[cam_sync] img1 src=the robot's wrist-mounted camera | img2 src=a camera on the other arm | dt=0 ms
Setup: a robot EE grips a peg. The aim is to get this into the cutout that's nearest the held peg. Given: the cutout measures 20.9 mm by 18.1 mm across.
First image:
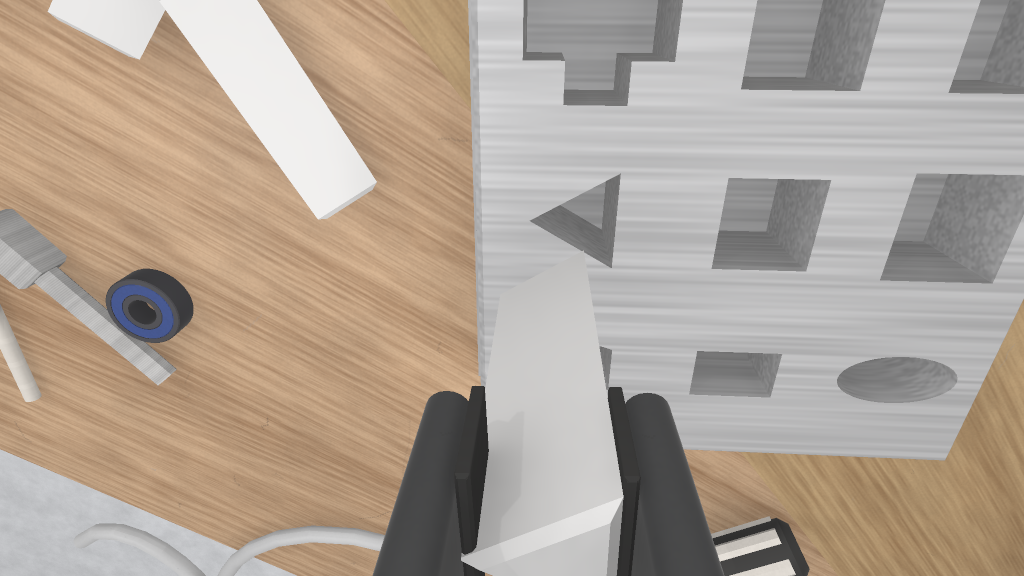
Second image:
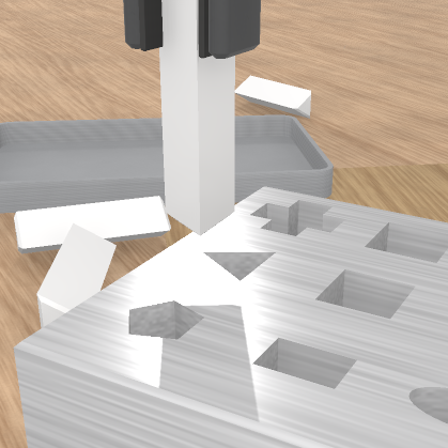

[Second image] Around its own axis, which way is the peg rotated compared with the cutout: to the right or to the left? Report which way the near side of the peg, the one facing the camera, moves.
Right

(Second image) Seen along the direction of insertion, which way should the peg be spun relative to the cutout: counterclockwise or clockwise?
It should be spun clockwise.

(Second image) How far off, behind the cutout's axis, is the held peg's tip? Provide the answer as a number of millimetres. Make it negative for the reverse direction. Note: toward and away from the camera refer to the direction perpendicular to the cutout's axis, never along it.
-5

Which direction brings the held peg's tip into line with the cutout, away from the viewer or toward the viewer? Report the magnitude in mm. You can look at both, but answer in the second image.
5 mm away

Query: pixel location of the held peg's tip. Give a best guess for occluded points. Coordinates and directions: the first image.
[554, 291]

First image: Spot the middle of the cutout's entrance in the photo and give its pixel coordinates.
[587, 222]

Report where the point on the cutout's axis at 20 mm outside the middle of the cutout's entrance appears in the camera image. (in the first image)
[594, 261]

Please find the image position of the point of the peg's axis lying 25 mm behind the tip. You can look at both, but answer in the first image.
[557, 365]

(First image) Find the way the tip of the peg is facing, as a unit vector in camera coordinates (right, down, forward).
[0.06, -0.45, 0.89]

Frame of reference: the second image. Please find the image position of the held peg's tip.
[200, 223]

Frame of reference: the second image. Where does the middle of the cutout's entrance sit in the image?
[239, 261]

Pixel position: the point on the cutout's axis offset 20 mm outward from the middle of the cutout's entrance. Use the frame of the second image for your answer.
[240, 193]

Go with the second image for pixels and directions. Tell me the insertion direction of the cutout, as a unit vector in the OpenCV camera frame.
[-0.02, 0.90, 0.44]

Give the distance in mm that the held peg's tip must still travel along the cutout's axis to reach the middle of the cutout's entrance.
13 mm

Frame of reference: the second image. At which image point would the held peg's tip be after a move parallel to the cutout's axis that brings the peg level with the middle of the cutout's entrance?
[201, 269]

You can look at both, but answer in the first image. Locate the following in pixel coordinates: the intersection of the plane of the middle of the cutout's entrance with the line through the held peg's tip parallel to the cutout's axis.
[553, 263]
